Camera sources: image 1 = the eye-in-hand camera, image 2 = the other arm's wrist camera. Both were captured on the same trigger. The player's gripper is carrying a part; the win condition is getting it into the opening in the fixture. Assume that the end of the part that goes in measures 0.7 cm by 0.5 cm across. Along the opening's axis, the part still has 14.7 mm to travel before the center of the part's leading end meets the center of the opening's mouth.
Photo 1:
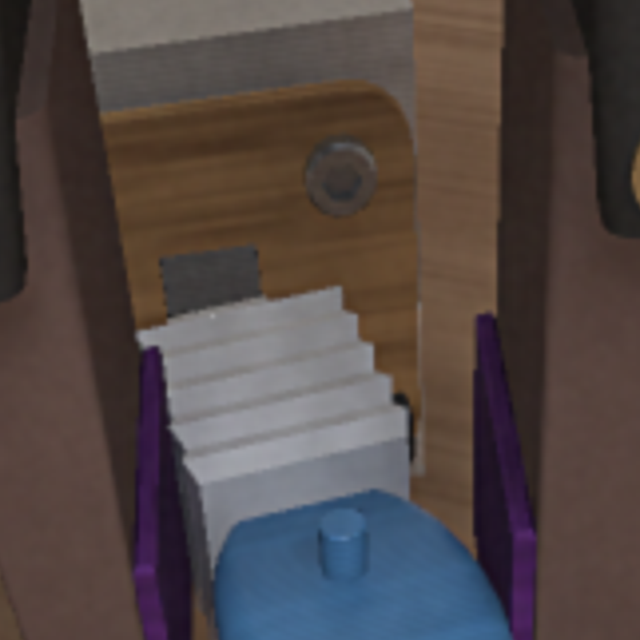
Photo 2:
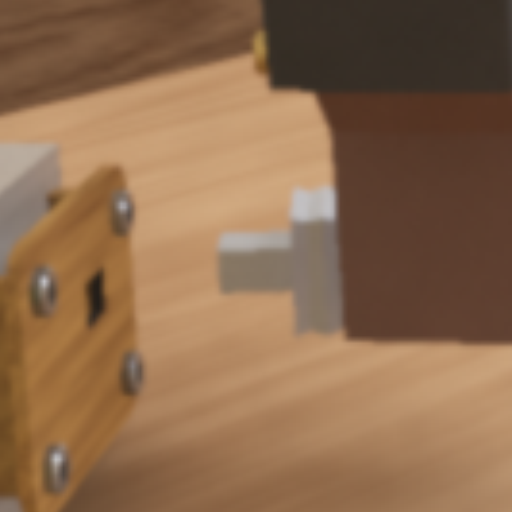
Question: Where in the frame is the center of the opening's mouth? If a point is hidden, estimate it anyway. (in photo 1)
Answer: (212, 285)
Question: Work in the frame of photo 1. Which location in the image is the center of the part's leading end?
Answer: (220, 339)
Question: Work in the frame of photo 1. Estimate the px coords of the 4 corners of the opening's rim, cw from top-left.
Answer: (158, 257), (256, 244), (263, 313), (169, 326)
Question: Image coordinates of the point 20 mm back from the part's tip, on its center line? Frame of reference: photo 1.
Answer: (292, 505)
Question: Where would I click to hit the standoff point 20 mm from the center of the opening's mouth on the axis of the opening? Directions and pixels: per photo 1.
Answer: (229, 436)
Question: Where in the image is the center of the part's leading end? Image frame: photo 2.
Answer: (219, 263)
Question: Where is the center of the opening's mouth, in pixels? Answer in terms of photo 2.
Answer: (95, 298)
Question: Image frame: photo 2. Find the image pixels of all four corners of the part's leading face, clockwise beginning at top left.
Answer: (220, 233), (222, 276), (218, 294), (216, 250)
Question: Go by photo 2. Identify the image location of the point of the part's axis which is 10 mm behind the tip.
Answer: (308, 260)
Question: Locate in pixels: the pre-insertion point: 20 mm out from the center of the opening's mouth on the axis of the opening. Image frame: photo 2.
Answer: (267, 298)
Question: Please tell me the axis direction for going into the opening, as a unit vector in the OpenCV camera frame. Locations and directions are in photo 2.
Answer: [-0.99, 0.01, 0.14]
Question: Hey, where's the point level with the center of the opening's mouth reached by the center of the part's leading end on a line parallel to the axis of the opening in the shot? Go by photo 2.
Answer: (93, 263)
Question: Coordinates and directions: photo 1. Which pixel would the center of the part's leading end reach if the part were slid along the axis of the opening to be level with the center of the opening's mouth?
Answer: (207, 233)
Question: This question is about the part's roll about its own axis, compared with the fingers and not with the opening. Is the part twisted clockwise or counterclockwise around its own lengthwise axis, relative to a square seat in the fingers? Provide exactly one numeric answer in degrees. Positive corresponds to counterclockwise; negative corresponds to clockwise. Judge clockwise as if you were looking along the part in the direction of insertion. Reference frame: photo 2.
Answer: 0
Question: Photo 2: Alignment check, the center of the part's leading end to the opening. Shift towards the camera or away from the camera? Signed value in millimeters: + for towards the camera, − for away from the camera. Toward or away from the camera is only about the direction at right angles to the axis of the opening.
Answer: -1.0
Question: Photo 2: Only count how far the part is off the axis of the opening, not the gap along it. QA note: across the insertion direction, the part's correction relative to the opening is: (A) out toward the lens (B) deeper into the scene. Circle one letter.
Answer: B
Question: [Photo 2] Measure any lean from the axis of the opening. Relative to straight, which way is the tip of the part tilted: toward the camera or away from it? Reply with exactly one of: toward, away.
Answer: toward
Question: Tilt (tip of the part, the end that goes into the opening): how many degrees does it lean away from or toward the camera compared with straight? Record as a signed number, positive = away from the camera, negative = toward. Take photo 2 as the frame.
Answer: -9°
